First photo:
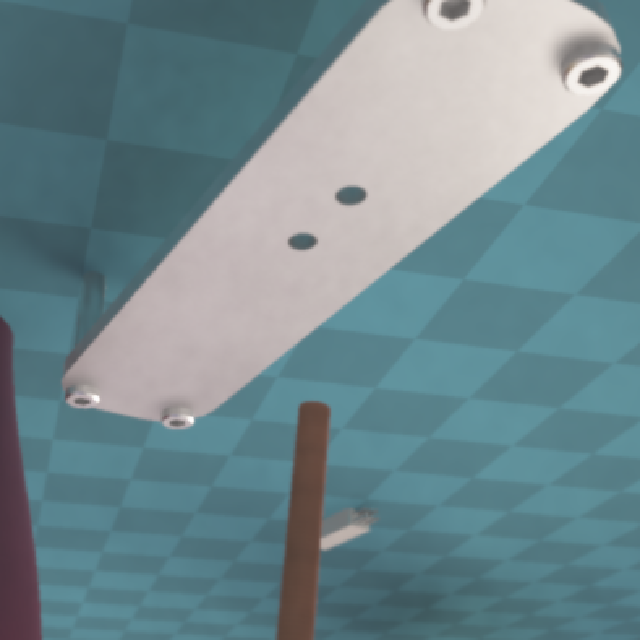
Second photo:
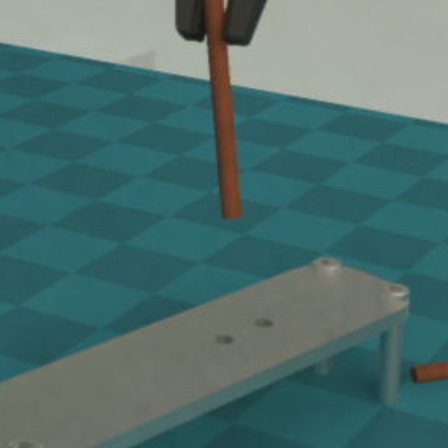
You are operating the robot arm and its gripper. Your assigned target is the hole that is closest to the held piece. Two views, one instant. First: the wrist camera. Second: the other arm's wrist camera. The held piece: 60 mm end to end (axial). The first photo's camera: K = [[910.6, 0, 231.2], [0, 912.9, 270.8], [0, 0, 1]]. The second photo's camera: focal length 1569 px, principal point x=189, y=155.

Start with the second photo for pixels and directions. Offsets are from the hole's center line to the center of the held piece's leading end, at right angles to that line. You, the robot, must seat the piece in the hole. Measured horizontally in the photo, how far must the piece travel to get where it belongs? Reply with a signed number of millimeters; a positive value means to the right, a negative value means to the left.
-1 mm
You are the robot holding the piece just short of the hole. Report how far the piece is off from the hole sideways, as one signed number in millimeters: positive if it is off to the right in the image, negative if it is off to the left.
+1 mm
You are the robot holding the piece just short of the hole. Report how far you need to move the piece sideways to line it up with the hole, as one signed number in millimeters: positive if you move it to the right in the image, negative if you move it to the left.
-1 mm
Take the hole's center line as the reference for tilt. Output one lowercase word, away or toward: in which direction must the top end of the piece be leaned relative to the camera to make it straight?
toward
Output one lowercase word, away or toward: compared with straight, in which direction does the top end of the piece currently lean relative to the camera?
away
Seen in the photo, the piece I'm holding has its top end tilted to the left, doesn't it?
Yes
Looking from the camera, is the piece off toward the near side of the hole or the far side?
Far side
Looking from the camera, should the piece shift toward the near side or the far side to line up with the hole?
Near side
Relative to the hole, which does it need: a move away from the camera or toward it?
toward
